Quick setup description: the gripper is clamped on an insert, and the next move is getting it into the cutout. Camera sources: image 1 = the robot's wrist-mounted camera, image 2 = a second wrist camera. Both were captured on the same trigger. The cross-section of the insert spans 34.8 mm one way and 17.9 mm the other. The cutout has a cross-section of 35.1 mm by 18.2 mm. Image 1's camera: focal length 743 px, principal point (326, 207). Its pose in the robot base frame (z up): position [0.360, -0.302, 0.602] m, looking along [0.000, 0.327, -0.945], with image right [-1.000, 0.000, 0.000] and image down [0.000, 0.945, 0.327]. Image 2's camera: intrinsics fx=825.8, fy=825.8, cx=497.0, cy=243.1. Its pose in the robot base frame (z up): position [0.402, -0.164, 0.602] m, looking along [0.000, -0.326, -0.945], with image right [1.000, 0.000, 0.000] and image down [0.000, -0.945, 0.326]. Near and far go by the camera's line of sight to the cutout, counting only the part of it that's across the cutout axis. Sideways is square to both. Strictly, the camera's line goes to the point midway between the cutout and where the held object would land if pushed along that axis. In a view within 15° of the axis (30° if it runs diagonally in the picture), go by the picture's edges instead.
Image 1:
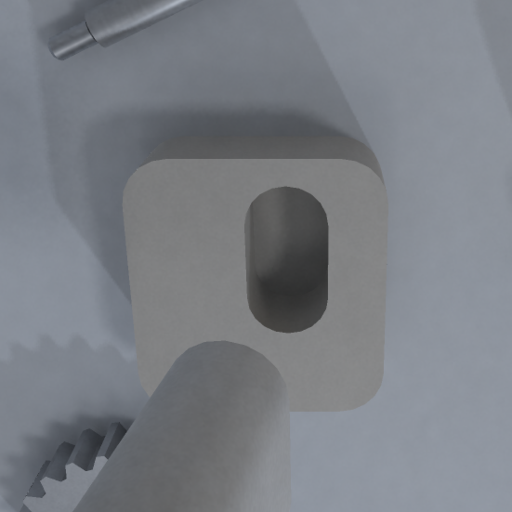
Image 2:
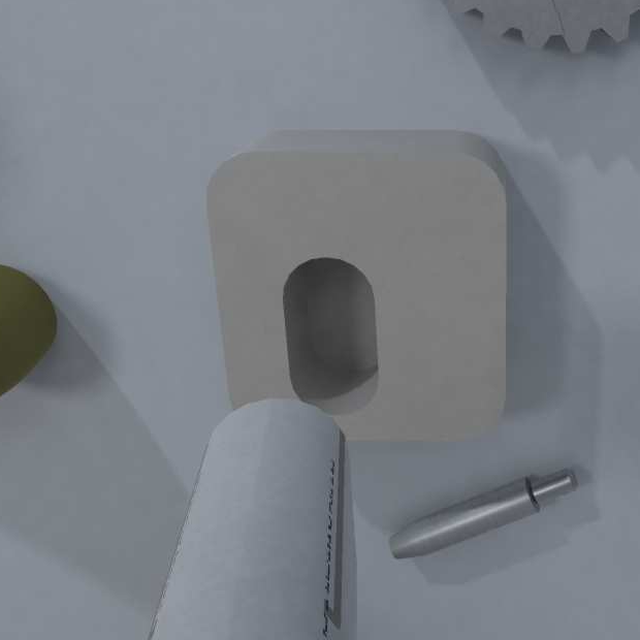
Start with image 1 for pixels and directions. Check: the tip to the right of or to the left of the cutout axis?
left

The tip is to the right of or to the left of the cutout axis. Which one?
left

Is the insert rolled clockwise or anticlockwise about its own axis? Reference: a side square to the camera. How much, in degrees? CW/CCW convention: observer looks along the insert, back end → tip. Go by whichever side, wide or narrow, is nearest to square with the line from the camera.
23° anticlockwise

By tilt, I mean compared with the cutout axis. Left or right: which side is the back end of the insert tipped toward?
Left

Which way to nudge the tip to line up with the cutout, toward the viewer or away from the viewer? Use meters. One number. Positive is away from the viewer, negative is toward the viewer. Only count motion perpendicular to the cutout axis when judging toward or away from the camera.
-0.0041

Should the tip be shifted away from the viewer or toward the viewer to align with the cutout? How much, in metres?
0.0041 m toward
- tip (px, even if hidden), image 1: (232, 441)
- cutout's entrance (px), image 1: (286, 262)
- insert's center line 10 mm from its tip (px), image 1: (211, 487)
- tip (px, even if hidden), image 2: (284, 509)
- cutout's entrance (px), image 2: (331, 339)
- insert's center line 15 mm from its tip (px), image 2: (274, 590)
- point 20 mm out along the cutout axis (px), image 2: (310, 387)
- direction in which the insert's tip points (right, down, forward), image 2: [-0.16, -0.32, 0.93]
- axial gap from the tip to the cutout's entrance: 0.0588 m
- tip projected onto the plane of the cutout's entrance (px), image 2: (356, 324)
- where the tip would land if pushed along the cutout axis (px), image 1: (264, 275)
